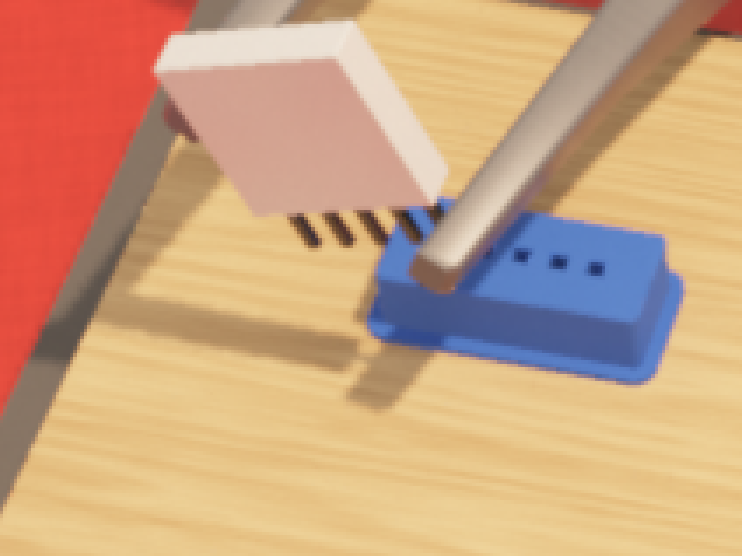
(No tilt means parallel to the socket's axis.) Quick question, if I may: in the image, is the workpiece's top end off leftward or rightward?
It is off 19° leftward.
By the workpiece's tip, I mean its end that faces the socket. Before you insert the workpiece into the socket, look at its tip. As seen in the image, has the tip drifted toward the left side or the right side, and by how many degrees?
The right side, 19 degrees
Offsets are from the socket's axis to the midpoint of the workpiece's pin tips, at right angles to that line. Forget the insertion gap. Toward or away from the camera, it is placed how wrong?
Too much toward the camera
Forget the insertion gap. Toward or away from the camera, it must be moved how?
Away from the camera
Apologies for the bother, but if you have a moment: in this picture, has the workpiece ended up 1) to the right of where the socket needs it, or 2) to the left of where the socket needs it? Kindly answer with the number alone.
2
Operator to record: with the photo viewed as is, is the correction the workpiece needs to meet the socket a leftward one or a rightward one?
Rightward
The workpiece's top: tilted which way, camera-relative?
Away from the camera.
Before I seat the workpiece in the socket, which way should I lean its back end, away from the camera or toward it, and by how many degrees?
Toward the camera, by 9 degrees.
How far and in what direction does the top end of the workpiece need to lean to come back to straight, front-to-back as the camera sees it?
9° toward the camera
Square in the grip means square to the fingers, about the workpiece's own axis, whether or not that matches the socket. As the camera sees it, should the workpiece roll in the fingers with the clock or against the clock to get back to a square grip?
with the clock
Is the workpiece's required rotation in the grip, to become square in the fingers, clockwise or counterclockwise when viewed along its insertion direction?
Clockwise
